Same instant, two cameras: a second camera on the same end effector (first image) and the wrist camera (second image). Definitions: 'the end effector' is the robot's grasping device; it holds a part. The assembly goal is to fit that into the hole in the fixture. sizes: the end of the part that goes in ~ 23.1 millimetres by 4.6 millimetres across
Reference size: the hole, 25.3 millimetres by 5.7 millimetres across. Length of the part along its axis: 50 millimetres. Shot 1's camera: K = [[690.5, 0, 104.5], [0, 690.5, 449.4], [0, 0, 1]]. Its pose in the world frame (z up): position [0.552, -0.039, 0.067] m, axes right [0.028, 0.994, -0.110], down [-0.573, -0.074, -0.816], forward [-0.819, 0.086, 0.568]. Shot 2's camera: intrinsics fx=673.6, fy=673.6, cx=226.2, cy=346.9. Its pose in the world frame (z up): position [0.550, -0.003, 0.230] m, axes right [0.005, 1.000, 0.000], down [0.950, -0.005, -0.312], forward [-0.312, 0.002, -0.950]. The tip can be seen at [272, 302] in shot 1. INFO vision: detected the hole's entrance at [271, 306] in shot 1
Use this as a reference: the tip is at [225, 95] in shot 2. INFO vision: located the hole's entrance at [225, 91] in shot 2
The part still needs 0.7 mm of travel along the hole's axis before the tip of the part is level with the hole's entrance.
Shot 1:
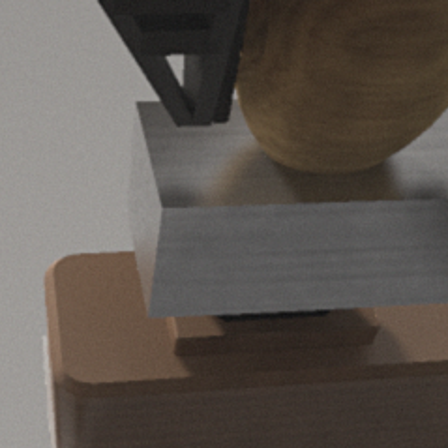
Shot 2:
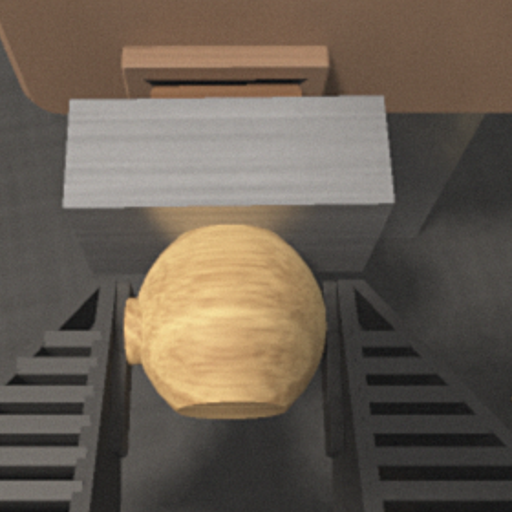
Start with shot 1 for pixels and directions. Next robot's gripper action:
It's lined up and straight, so push it straight in.

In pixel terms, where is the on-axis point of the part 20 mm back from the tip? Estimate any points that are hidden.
[310, 186]

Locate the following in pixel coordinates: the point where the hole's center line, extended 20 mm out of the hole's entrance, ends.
[306, 190]

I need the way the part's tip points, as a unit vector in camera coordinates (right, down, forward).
[-0.04, 0.56, 0.82]

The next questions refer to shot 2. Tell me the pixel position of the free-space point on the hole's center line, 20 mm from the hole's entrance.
[226, 204]

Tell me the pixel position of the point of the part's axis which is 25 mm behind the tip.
[228, 239]

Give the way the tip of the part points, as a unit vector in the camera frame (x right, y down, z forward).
[-0.02, -0.95, 0.30]

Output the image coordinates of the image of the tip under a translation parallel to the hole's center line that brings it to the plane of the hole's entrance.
[225, 91]

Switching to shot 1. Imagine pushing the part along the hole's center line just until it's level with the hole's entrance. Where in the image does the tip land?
[271, 305]

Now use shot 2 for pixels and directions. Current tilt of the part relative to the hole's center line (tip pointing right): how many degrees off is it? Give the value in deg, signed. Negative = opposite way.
-1
